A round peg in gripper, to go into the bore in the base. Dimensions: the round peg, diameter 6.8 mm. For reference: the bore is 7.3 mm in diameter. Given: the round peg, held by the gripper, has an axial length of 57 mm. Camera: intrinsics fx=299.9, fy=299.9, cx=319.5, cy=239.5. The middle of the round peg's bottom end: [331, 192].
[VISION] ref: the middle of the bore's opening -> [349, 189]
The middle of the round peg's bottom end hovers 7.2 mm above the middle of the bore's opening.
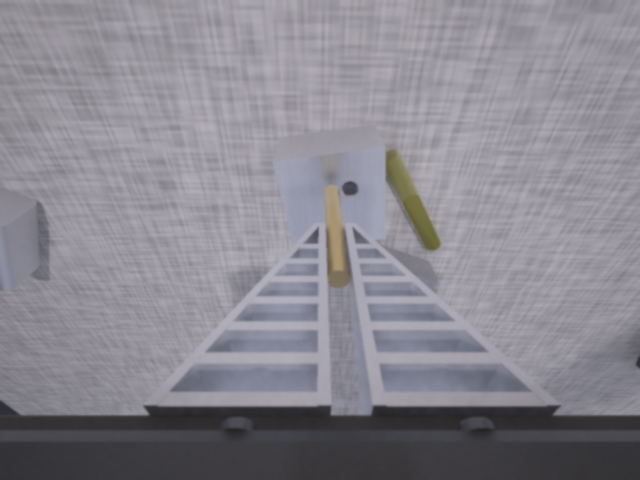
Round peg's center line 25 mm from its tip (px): [334, 221]
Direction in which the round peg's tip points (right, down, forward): [0.00, -0.57, 0.82]

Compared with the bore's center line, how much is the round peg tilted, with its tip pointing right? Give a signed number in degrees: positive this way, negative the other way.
-1
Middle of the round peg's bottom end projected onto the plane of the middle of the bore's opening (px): [331, 184]
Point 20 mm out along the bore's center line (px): [353, 212]

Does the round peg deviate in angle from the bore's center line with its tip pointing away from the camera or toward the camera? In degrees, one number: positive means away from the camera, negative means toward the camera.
3

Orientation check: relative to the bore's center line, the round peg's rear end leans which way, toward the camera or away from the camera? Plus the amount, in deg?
3° toward
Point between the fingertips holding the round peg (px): [334, 231]

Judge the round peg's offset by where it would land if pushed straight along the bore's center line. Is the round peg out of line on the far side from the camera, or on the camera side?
On the camera side, 4 mm.
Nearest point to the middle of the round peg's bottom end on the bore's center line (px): [351, 196]
